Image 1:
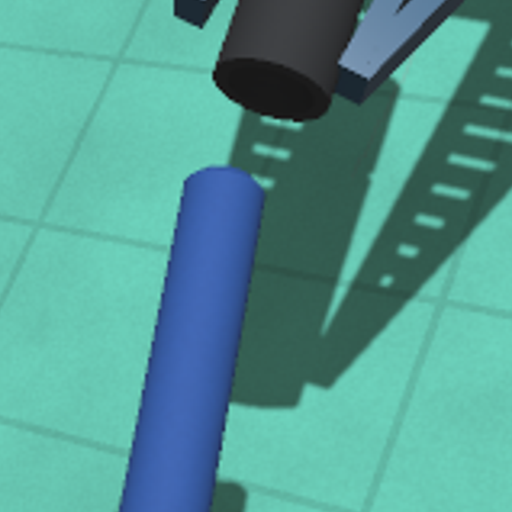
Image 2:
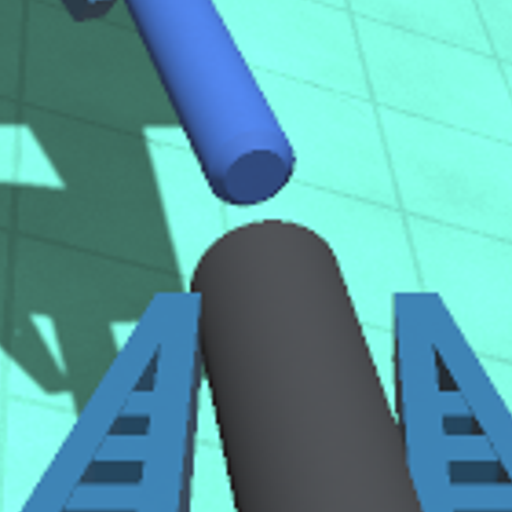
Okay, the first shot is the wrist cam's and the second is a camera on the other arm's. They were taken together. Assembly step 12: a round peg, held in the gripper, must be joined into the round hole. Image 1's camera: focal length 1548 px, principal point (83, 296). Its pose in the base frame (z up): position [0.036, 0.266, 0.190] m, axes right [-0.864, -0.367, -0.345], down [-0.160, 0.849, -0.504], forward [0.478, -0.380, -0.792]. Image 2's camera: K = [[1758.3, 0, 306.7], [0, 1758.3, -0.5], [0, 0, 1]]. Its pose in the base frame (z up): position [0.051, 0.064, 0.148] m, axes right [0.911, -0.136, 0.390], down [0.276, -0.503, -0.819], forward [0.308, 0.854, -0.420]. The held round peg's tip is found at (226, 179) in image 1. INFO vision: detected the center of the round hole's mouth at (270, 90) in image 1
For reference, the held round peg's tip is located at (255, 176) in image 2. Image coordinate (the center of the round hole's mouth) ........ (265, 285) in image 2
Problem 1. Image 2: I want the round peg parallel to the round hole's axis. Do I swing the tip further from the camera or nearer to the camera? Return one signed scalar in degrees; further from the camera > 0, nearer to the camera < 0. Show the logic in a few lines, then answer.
Tip at (255, 176)
30 mm back along its center line: (173, 12)
If it were straight, that would be at (211, 34)
The difference has a component of 33.5 px nearer to the camera
At about 8.63 px/mm, that's 33.5 / 8.63 = 3.9 mm
Its tail end leans asin(3.9 / 30) = 7° that way, so its tip points further from the camera
Final answer: -7
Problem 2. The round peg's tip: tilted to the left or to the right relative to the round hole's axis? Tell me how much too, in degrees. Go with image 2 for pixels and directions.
Right, 6°
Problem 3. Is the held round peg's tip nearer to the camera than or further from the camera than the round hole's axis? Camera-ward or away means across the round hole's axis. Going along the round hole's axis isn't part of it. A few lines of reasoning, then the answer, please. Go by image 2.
Image 2: tip at (255, 176), round hole at (265, 285)
Image 1: tip at (226, 179), round hole at (270, 90)
Let g be the gap along the axis, d the offset away from image 2's camera, and s the offset to the right in image 2
s ≈ 1.9 mm
In image 2 it looks 9.5 mm out along the axis: 0.57 g - 0.82 d + 0.01 s = 9.5
In image 1 it looks 9.8 mm out along the axis: 0.9 g + 0.43 d - 0.08 s = 9.8
Solving: g = 12.4 mm, d = -2.9 mm
Final answer: Nearer
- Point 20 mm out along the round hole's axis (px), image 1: (213, 261)
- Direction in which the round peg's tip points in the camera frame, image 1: [0.20, -0.90, 0.40]
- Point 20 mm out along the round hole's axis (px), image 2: (231, 168)
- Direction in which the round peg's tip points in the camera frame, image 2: [0.31, 0.48, -0.82]
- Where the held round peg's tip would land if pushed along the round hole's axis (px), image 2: (278, 250)
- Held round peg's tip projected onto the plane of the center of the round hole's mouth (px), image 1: (262, 73)
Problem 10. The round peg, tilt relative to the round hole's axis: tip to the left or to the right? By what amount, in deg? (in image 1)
Left, 7°
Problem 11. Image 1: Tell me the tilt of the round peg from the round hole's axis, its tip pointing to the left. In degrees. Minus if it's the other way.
7
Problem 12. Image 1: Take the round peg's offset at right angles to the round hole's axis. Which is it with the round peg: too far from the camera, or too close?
Too close to the camera, 3.2 mm.
